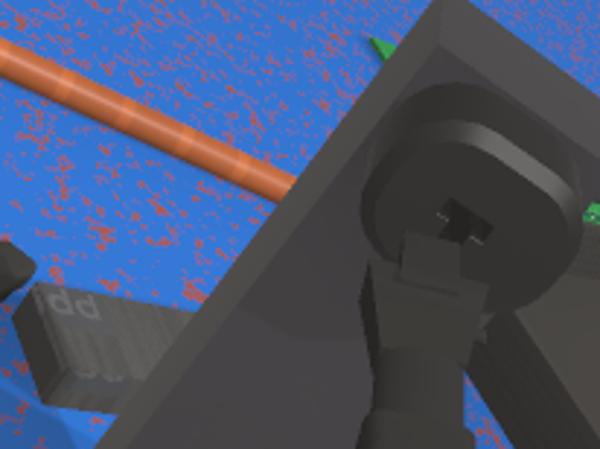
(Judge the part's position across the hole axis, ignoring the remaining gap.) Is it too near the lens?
Yes

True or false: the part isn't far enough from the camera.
True

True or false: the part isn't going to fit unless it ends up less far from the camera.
False

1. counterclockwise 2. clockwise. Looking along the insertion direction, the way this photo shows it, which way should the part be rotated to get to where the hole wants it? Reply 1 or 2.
2

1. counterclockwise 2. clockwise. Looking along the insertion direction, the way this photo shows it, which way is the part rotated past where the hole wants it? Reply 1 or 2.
1

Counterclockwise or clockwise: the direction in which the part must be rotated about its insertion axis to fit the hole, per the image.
clockwise

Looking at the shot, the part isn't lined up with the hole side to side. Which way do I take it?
Right

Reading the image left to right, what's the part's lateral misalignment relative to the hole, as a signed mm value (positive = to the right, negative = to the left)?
-2.7 mm

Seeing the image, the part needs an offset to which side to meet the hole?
The right
